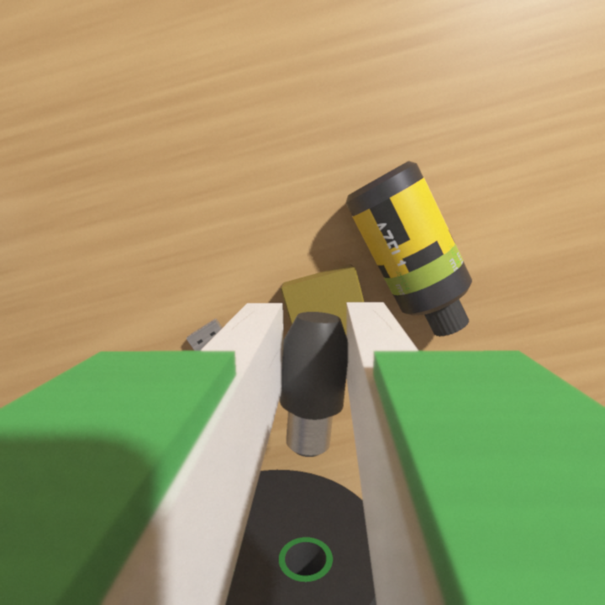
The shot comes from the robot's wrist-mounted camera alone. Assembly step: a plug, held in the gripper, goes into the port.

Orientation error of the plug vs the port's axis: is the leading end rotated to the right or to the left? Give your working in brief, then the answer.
Leading end at (307,448)
30 mm back along its center line: (316,346)
If it were straight, that would be at (305,345)
The difference has a component of 10.8 px to the right
At about 3.77 px/mm, that's 10.8 / 3.77 = 2.9 mm
Its rear end leans asin(2.9 / 30) = 6° that way, so its leading end points to the left
Final answer: Left

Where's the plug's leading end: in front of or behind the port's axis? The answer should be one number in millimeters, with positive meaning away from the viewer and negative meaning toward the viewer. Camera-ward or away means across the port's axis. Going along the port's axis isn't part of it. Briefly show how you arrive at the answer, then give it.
Leading end at (307,448), port at (305,558)
Gap along the axis ≈ 39.1 mm
Pushed straight in, it lands at (309,566)
Its miss has a component of 8.9 px toward the viewer
Scale that way ≈ 2.73 px/mm
Offset = 8.9 / 2.73 = 3.3 mm
Final answer: -3.3

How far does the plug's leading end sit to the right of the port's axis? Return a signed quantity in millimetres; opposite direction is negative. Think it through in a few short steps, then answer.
Leading end at (307,448), port at (305,558)
Gap along the axis ≈ 39.1 mm
Pushed straight in, it lands at (309,566)
Its miss has a component of 3.8 px to the right
Scale that way ≈ 3.3 px/mm
Offset = 3.8 / 3.3 = 1.2 mm
Final answer: 1.2

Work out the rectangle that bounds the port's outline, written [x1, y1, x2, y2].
[284, 541, 326, 575]

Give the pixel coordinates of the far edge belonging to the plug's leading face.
(307,439)

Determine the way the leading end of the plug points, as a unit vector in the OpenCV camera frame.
[-0.08, 0.97, 0.22]

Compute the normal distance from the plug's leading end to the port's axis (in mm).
3.5
